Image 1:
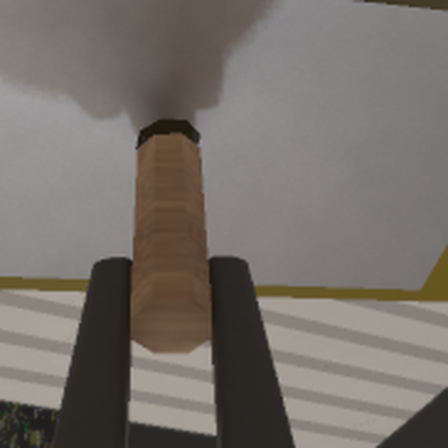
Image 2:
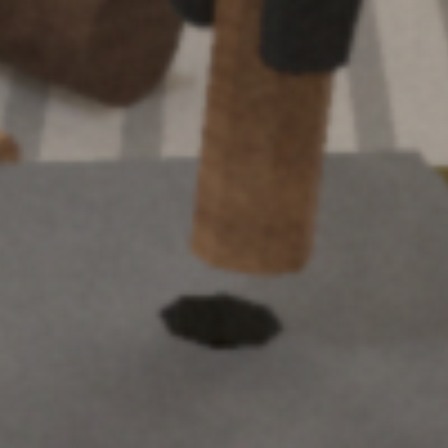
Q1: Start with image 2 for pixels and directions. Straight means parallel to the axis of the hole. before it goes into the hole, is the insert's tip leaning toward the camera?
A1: yes

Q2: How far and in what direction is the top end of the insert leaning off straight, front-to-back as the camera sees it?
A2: 6° away from the camera

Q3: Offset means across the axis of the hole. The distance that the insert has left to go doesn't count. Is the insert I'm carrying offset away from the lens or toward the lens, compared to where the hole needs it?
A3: It's offset away from the lens.

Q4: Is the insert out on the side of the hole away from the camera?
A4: Yes

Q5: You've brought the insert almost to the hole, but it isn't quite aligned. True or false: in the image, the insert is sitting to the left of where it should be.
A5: False
